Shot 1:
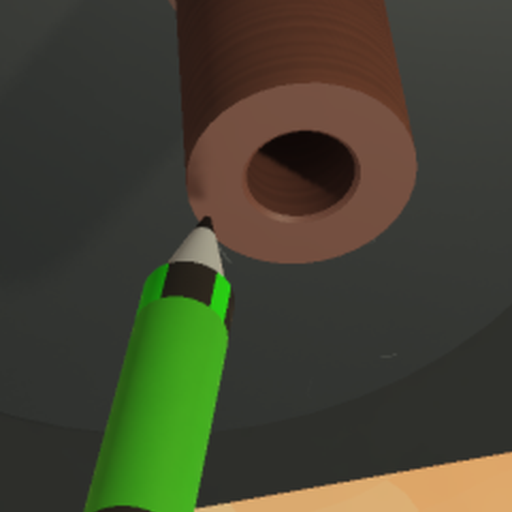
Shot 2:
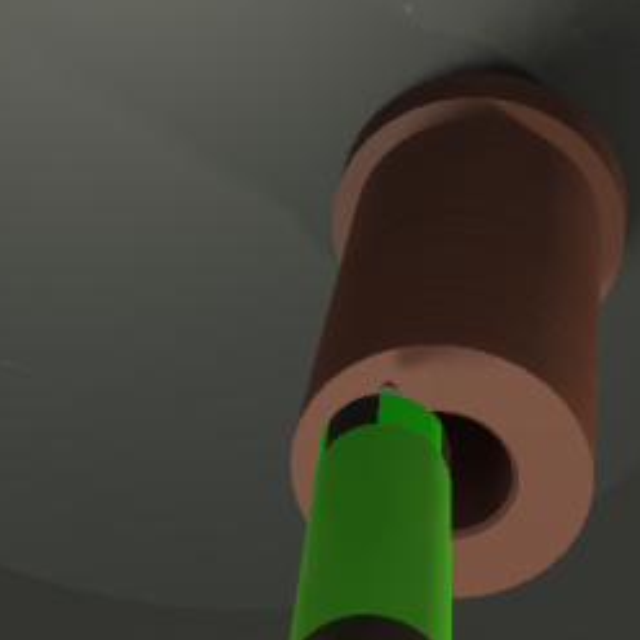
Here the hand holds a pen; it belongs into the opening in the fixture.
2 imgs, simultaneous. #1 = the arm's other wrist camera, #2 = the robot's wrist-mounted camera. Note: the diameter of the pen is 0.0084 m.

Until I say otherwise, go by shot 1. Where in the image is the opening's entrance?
(301, 177)

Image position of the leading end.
(207, 219)

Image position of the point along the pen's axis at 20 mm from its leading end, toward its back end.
(176, 352)

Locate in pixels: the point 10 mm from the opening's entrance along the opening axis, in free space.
(310, 247)

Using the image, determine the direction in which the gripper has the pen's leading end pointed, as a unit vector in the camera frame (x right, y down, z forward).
[0.17, -0.65, 0.74]

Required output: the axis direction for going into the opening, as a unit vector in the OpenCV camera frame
[-0.01, -0.72, 0.69]

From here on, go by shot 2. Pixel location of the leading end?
(388, 387)

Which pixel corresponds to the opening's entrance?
(440, 475)

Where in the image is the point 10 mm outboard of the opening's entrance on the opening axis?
(428, 556)

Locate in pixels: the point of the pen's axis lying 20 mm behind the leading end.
(380, 502)

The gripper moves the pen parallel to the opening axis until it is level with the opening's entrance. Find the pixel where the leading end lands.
(392, 369)

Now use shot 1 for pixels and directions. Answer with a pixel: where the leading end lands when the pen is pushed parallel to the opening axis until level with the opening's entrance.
(206, 202)

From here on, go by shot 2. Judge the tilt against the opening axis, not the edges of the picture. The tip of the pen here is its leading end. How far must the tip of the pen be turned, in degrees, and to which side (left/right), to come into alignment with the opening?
3 degrees, right

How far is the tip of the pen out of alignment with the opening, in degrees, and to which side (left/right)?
3 degrees, left

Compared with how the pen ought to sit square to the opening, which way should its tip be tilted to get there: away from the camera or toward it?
Toward it

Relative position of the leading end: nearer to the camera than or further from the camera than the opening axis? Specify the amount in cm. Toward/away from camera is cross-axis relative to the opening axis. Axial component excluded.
Nearer, 0.82 cm

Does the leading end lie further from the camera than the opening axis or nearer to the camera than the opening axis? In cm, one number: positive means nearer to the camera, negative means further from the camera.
0.82

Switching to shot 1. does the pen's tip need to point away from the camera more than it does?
no

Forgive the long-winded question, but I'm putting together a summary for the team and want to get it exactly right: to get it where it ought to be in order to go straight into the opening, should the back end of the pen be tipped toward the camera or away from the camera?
Away
